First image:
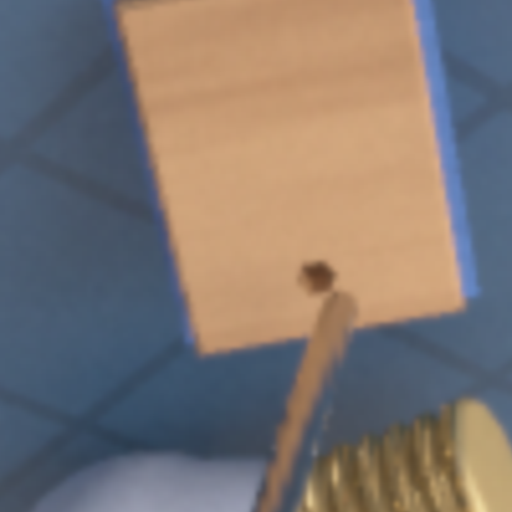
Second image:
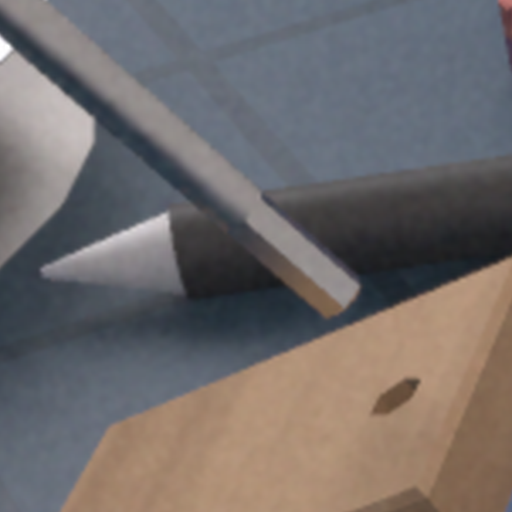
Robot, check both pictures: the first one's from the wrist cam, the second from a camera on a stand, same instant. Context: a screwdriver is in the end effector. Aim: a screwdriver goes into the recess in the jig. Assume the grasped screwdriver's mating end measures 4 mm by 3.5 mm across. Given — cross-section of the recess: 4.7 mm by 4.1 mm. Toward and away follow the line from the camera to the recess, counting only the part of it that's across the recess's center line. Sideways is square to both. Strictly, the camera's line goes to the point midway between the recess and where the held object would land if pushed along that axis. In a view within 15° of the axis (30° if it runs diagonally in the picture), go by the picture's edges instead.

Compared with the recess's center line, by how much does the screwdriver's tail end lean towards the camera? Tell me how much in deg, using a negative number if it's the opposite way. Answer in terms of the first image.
8
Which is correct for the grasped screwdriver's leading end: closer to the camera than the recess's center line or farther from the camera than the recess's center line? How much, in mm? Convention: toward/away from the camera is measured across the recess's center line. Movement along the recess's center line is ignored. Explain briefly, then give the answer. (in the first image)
The first image: tip at [341, 305], recess at [316, 278]
The second image: tip at [344, 298], recess at [395, 396]
Let g be the gap along the axis, d the offset away from the first image's camera, and s the offset to the right in the first image
s ≈ 2.6 mm
In the first image it looks 3.1 mm out along the axis: 0.44 g + 0.9 d - 0.01 s = 3.1
In the second image it looks 7.9 mm out along the axis: 0.93 g - 0.24 d + 0.27 s = 7.9
Solving: g = 7.7 mm, d = -0.3 mm
So: closer, 0.3 mm
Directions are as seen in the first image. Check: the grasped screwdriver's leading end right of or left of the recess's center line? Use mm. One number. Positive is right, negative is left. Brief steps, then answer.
Tip at [341, 305], recess at [316, 278]
Gap along the axis ≈ 7.6 mm
Pushed straight in, it lands at [339, 274]
Its miss has a component of 23.0 px right
Scale that way ≈ 8.92 px/mm
Offset = 23.0 / 8.92 = 2.6 mm
So: 2.6
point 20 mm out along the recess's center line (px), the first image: [321, 363]
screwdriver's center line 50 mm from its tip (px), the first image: [278, 499]
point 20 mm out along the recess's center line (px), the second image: [229, 184]
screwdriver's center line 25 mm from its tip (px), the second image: [77, 65]
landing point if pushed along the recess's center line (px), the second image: [404, 376]
